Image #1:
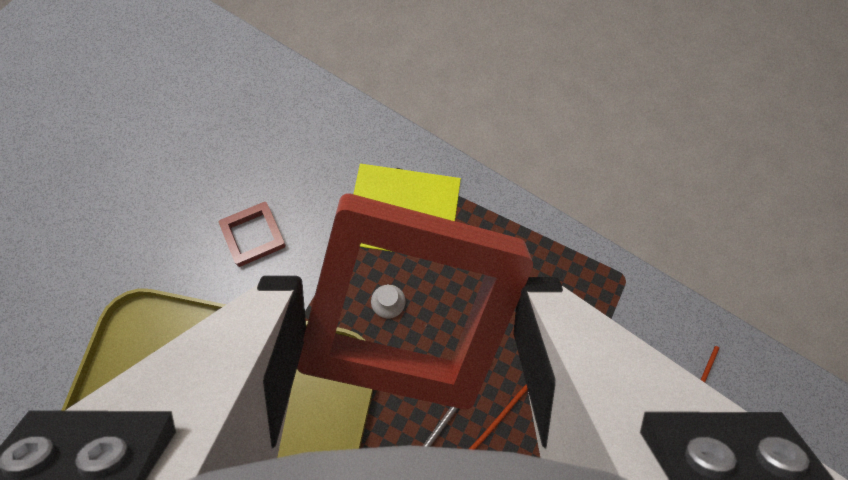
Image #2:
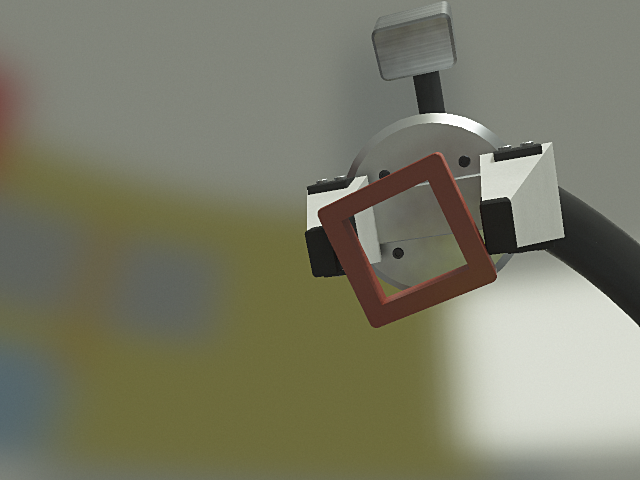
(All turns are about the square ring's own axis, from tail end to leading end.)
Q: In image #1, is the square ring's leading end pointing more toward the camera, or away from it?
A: away
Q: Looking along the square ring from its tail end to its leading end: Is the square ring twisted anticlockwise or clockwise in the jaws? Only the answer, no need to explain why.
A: clockwise
